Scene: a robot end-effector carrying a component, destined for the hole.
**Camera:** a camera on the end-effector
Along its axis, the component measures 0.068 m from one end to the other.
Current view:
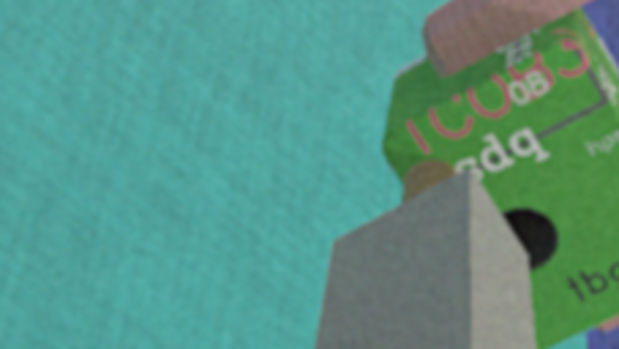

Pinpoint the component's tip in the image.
(432, 186)
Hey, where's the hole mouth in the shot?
(522, 239)
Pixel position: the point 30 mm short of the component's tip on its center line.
(427, 305)
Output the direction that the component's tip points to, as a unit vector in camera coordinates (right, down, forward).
[0.01, -0.40, 0.92]
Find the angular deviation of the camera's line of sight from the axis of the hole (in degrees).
28°
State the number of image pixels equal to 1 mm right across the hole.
7.7
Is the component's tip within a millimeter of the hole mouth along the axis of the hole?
yes
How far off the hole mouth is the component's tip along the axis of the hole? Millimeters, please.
0 mm
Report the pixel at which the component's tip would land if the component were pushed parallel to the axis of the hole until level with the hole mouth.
(432, 185)
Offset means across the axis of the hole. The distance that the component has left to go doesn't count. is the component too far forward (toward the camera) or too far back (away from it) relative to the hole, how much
too far forward, 8 mm
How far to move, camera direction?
8 mm away from the camera.
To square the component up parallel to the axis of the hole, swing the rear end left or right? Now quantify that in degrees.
left, 1°
